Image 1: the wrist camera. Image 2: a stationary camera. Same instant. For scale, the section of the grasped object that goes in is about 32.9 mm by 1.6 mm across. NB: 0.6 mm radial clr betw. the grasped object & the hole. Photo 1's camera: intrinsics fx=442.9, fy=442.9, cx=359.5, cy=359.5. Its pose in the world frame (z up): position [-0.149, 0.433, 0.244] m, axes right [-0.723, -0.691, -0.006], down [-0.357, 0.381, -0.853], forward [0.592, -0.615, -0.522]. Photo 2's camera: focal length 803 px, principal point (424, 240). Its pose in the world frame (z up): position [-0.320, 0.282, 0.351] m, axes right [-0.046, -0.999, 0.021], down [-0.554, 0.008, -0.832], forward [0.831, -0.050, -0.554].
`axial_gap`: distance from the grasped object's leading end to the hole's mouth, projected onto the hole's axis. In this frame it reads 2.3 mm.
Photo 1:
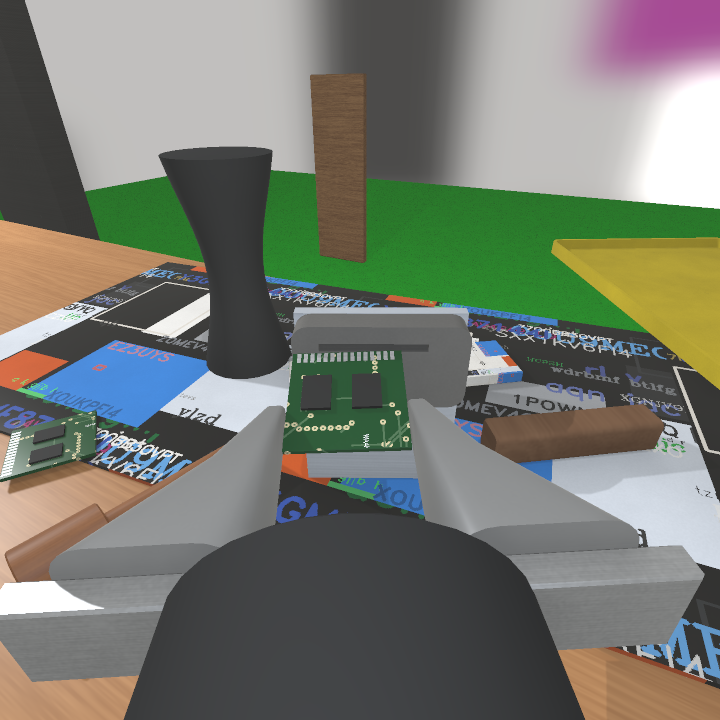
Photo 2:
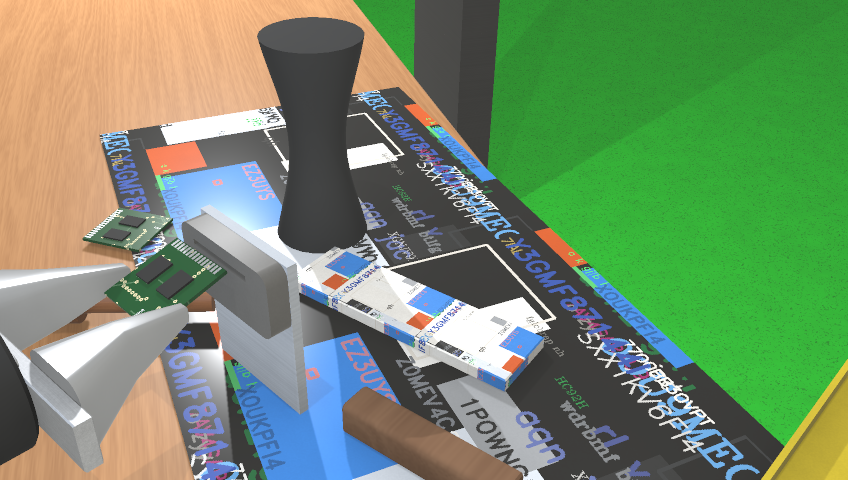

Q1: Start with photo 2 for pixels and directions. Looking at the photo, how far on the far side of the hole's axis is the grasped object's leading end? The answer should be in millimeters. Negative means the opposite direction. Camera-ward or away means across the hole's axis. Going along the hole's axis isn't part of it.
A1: 6.7

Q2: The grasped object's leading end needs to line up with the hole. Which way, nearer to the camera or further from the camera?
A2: nearer

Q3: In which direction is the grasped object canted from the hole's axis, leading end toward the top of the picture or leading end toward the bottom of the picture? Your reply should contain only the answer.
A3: up

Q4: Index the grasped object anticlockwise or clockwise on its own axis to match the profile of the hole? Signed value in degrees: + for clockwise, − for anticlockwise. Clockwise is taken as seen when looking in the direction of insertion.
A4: 1

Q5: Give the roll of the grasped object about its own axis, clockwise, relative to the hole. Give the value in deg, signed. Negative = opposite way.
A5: -1

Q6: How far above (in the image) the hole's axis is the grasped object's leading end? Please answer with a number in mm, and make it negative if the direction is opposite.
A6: 4.4

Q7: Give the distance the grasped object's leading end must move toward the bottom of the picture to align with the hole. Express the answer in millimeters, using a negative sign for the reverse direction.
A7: 4.4

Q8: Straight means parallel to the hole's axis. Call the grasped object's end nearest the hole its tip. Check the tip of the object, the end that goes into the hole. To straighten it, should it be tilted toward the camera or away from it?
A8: Away from it

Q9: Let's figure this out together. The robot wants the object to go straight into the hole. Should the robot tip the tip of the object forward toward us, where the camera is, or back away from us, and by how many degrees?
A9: Back away from us, 8 degrees.
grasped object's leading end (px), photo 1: (347, 353)
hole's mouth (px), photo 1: (373, 348)
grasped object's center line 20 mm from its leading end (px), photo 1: (347, 405)
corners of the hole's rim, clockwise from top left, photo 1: (318, 344), (429, 344), (428, 352), (318, 351)
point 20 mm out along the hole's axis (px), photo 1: (374, 384)
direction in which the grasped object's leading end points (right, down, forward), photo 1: [-0.02, -0.73, 0.68]
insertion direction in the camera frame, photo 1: [0.02, -0.52, 0.85]
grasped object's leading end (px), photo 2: (201, 254)
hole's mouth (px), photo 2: (218, 259)
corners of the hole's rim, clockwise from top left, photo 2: (193, 238), (244, 276), (245, 282), (194, 244)
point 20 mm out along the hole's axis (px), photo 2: (171, 281)
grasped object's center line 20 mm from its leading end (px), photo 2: (159, 287)
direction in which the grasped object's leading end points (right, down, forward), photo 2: [0.66, -0.60, 0.45]
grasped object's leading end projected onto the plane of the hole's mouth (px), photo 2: (207, 252)
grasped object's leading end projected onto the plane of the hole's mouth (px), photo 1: (347, 349)

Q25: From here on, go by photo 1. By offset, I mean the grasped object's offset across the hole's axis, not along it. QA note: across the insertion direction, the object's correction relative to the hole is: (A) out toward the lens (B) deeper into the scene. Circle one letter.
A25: A
